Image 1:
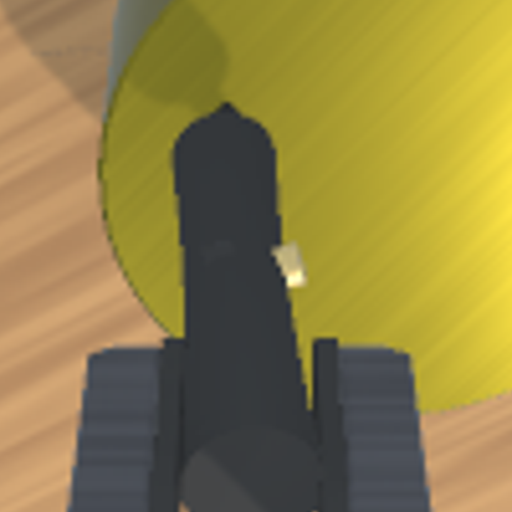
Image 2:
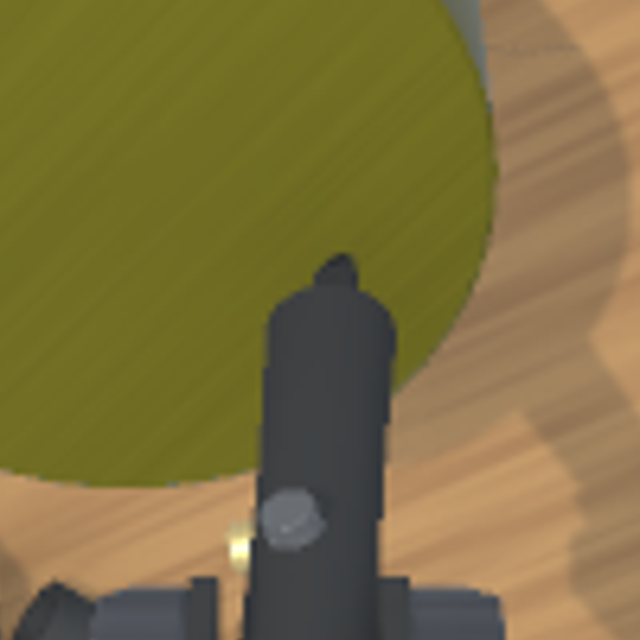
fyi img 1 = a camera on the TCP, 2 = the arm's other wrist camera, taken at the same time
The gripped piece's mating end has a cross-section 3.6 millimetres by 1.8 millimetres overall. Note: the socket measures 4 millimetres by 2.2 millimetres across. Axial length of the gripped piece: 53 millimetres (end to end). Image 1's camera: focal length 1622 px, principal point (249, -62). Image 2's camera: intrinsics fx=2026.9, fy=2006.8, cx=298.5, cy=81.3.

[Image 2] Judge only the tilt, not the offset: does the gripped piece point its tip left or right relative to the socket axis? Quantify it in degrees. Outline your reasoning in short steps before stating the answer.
Tip at (335, 274)
30 mm back along its center line: (315, 548)
If it were straight, that would be at (329, 533)
The difference has a component of 13.6 px left
At about 15.52 px/mm, that's 13.6 / 15.52 = 0.9 mm
Its tail end leans asin(0.9 / 30) = 2° that way, so its tip points right
Answer: 2 degrees right
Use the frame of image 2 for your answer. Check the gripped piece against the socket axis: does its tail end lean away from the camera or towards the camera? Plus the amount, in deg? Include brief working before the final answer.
Tip at (335, 274)
30 mm back along its center line: (315, 548)
If it were straight, that would be at (329, 533)
The difference has a component of 16.1 px away from the camera
At about 11.85 px/mm, that's 16.1 / 11.85 = 1.4 mm
Its tail end leans asin(1.4 / 30) = 3° that way, so its tip points towards the camera
Answer: 3 degrees away
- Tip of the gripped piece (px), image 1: (220, 119)
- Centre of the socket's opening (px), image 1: (221, 119)
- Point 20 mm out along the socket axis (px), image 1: (224, 235)
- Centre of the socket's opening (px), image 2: (334, 272)
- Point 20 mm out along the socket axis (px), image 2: (331, 433)
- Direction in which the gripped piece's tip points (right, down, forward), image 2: [0.06, -0.51, 0.86]
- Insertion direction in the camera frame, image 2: [0.03, -0.47, 0.88]
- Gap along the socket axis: 0.2 mm
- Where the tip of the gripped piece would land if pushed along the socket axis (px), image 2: (335, 273)
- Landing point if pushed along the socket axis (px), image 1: (220, 118)
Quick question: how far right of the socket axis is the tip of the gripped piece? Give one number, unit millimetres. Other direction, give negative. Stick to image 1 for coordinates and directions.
-0.1
